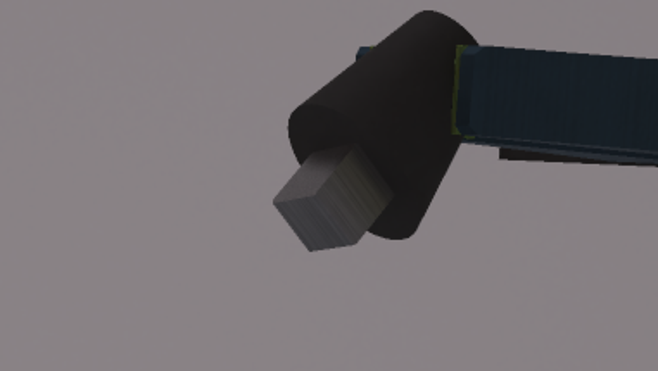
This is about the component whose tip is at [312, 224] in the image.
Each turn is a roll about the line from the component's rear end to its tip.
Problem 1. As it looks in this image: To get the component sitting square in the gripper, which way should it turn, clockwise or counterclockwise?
clockwise
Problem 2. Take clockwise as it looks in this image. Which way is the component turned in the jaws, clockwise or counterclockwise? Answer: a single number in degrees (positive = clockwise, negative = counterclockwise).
-13
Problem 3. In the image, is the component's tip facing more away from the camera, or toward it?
toward
